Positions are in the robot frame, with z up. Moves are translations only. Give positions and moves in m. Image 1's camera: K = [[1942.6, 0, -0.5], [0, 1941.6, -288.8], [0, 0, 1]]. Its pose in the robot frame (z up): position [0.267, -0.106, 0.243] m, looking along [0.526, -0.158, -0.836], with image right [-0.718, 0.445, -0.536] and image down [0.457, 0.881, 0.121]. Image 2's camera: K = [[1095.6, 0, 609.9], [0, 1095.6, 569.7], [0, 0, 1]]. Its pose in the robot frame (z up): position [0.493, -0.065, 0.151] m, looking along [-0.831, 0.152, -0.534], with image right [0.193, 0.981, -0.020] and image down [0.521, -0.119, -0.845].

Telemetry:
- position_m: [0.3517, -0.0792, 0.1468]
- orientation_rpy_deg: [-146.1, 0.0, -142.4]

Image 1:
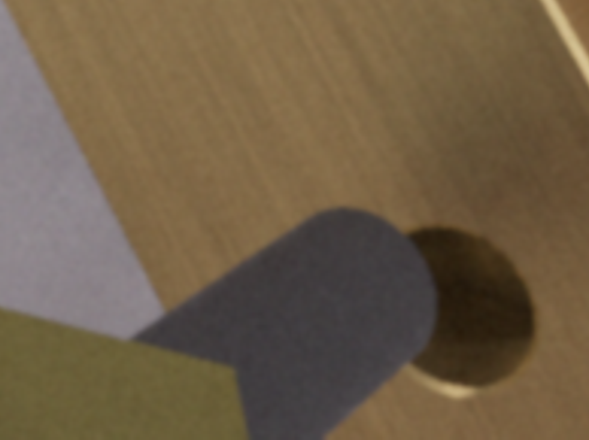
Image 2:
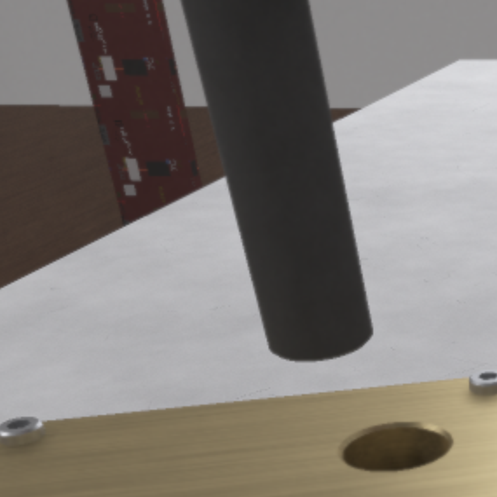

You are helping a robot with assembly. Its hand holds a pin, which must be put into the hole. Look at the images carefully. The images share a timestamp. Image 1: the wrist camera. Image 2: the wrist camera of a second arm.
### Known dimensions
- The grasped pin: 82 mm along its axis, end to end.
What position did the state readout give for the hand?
[0.3517, -0.0792, 0.1468]

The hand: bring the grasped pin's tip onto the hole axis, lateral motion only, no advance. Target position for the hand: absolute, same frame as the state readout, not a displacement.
[0.3534, -0.0716, 0.1468]

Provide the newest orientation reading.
[-146.1, 0.0, -142.4]
